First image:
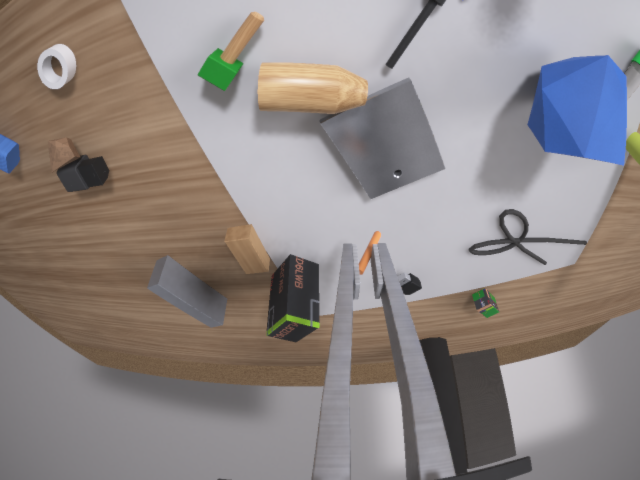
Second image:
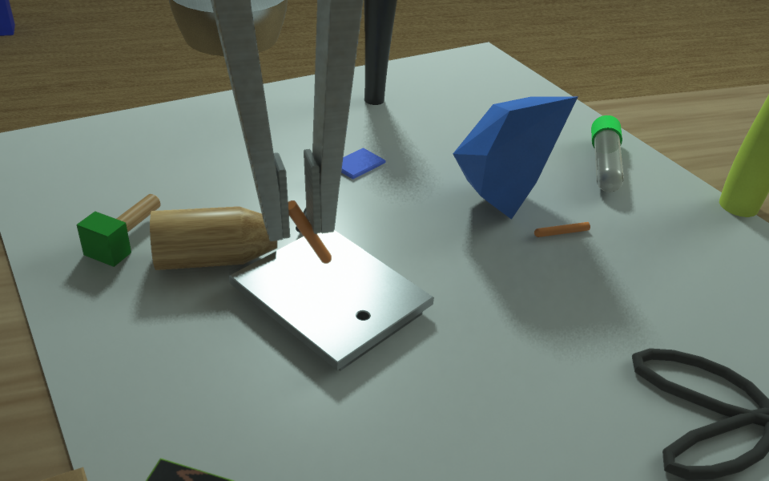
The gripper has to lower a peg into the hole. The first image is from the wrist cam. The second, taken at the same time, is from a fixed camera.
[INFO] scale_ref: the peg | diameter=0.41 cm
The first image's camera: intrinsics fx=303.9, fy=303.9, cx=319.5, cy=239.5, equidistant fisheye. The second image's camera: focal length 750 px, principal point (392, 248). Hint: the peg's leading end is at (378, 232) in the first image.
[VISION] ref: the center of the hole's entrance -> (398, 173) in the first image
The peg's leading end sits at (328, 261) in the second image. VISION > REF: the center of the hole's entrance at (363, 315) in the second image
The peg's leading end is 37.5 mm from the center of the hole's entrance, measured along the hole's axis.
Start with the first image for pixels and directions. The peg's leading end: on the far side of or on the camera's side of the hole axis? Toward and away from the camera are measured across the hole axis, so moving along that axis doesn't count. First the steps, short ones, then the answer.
The first image: tip at (378, 232), hole at (398, 173)
The second image: tip at (328, 261), hole at (363, 315)
Let g be the gap along the axis, d the offset away from the first image's camera, and s the offset to the right in the first image
s ≈ -18.8 mm
In the first image it looks 26.3 mm out along the axis: 0.63 g + 0.77 d + 0.06 s = 26.3
In the second image it looks 17.0 mm out along the axis: 0.73 g - 0.56 d + 0.4 s = 17.0
Solving: g = 37.4 mm, d = 5.0 mm
Final answer: Far side
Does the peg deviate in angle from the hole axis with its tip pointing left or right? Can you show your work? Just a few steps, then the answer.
Tip at (378, 232)
20 mm back along its center line: (365, 260)
If it were straight, that would be at (383, 262)
The difference has a component of 17.6 px left
At about 2.03 px/mm, that's 17.6 / 2.03 = 8.7 mm
Its tail end leans asin(8.7 / 20) = 26° that way, so its tip points right
Final answer: Right
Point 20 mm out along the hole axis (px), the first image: (405, 195)
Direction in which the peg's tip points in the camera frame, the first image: [0.45, -0.69, 0.57]
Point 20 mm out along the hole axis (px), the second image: (365, 275)
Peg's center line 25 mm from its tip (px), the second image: (294, 211)
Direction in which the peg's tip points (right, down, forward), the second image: [0.37, 0.64, 0.68]
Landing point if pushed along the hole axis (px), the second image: (326, 341)
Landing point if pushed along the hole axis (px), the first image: (369, 186)
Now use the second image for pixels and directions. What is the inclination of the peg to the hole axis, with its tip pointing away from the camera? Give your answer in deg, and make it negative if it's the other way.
+8
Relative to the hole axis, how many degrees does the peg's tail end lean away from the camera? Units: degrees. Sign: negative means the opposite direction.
-8
